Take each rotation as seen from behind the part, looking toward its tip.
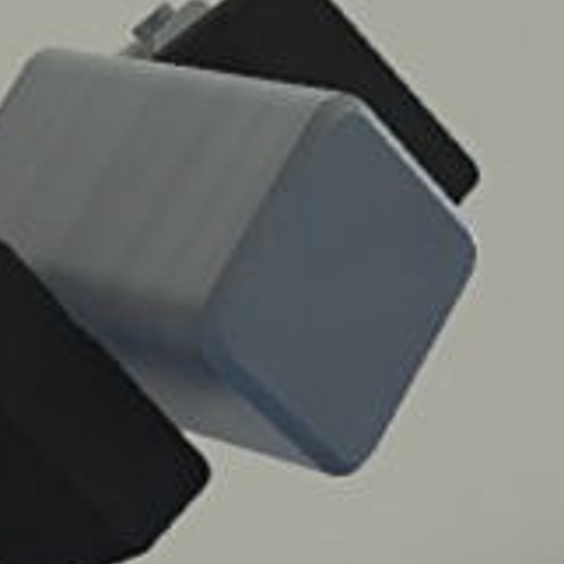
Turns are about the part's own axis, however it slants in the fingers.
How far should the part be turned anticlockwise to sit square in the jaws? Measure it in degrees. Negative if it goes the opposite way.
19

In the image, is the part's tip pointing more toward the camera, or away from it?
toward

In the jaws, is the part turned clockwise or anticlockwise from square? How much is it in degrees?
clockwise, 19°
